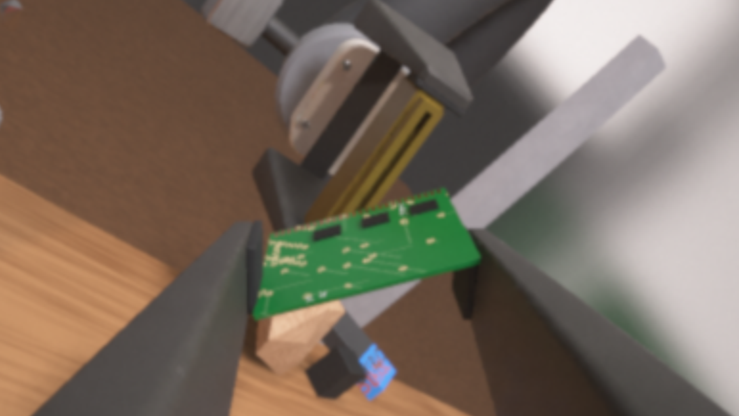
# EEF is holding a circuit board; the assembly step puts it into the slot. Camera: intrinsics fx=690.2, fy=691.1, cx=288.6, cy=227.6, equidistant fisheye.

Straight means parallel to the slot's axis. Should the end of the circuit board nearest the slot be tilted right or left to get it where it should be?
left
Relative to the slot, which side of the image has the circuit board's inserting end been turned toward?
Right
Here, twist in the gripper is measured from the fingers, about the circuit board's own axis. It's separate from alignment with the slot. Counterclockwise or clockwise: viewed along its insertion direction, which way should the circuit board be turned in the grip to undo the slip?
It should be turned clockwise in the grip.
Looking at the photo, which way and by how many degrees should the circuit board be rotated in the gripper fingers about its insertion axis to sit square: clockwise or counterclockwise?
clockwise, 17.4°
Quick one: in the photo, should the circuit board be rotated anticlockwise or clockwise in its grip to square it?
It should be rotated clockwise in its grip.
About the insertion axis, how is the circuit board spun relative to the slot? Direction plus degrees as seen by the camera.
CW 39.6°
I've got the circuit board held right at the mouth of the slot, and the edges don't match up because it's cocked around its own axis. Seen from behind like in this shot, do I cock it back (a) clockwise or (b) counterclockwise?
b
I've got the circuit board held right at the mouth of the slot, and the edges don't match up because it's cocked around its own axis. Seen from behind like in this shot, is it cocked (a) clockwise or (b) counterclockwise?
a
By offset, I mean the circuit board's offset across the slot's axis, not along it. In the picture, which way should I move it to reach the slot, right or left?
right
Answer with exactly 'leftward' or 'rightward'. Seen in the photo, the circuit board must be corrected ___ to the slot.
rightward
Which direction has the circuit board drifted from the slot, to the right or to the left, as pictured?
It has drifted to the left.
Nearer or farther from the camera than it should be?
farther
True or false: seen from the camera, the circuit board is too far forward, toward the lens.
False
